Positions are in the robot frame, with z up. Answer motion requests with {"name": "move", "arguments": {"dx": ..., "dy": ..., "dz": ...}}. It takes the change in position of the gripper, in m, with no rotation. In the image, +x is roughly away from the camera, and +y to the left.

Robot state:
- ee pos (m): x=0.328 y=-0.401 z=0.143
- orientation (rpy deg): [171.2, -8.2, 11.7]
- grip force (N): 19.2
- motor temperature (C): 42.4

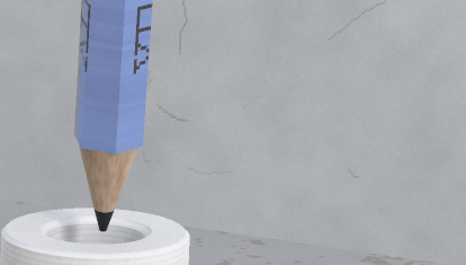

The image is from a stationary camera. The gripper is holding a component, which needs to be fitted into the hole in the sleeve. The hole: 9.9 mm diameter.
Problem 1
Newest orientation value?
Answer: [171.2, -8.2, 11.7]
